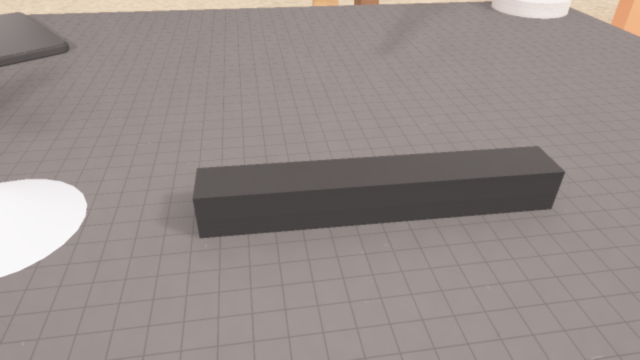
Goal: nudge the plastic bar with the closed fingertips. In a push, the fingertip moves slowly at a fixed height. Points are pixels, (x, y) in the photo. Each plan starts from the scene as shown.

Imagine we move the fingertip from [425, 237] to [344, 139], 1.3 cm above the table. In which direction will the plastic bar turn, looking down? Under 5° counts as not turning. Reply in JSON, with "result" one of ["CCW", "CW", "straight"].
{"result": "CCW"}

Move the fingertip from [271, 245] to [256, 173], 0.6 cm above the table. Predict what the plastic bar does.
It slides, and turns clockwise by about 30° (seen from above).

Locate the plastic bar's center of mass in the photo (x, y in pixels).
[379, 189]

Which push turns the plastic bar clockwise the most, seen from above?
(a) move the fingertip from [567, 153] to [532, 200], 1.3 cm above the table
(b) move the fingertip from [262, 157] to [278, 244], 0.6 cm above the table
(a)

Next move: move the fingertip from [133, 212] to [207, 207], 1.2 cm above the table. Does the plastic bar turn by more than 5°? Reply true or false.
false

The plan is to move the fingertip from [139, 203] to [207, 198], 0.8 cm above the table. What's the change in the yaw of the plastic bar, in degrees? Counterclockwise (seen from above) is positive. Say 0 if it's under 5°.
0

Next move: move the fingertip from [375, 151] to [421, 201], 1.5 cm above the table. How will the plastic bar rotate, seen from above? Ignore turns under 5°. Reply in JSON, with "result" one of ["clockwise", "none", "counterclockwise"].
{"result": "clockwise"}

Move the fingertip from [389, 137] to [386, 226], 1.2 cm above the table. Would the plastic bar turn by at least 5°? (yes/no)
yes

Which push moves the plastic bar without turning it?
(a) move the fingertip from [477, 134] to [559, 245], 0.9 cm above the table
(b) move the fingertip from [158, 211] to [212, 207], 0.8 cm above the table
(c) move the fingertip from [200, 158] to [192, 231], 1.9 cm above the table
(b)

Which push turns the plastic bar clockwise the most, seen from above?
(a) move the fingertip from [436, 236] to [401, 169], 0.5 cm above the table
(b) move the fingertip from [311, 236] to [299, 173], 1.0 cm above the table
(b)
